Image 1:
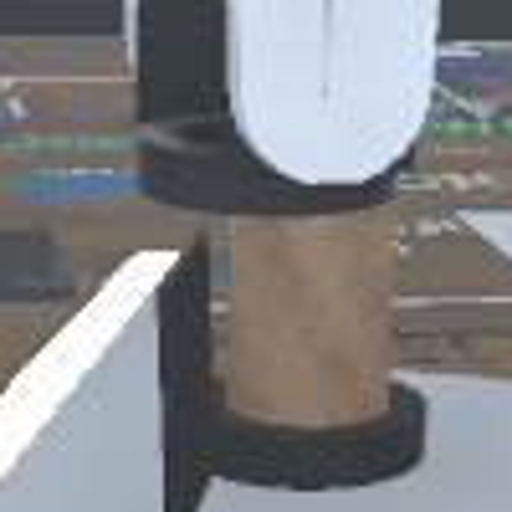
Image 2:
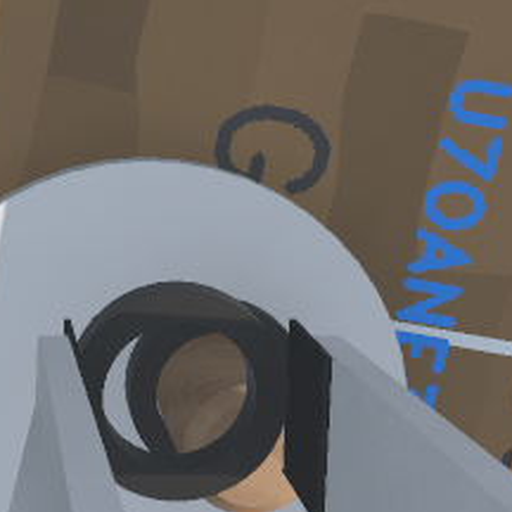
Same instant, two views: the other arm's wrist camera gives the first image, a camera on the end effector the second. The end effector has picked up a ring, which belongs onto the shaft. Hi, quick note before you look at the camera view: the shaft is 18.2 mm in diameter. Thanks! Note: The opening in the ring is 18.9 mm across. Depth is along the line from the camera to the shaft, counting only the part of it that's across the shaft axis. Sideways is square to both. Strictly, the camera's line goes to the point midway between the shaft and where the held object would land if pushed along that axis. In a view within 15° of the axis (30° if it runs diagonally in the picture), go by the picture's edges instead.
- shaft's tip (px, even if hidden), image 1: [315, 177]
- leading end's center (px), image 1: [266, 190]
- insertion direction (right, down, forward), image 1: [-0.05, 0.99, 0.15]
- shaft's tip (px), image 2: [255, 455]
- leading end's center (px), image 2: [172, 383]
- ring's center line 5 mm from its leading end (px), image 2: [178, 395]
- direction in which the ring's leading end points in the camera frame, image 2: [0.00, -0.20, 0.98]
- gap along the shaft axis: 1 mm
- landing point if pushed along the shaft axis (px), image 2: [171, 380]
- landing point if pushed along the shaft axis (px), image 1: [265, 201]
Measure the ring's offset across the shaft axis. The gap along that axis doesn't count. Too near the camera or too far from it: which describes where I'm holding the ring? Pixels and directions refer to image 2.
Too near the camera.
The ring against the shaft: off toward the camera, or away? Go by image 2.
toward the camera
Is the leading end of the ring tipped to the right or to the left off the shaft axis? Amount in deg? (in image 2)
0 degrees
